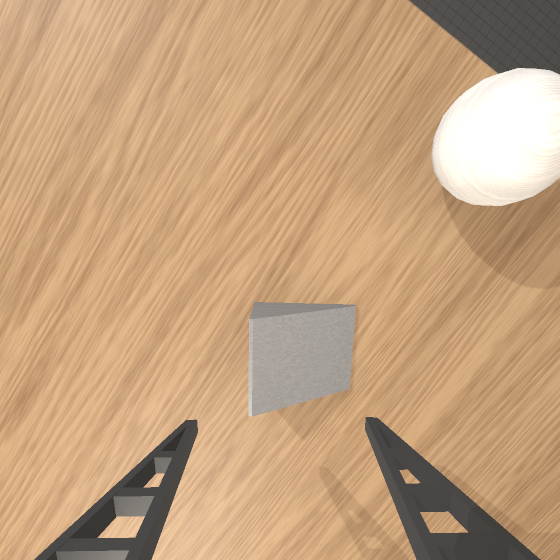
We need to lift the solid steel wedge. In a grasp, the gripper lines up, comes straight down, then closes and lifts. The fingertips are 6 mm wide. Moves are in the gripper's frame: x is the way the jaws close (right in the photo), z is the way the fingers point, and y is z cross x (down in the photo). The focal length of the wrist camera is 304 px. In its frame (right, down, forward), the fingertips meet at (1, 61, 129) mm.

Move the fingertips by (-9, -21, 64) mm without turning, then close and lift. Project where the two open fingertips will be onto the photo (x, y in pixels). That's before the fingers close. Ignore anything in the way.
(207, 327) and (323, 326)

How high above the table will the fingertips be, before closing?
4 mm

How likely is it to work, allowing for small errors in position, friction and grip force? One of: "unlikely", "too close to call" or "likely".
unlikely
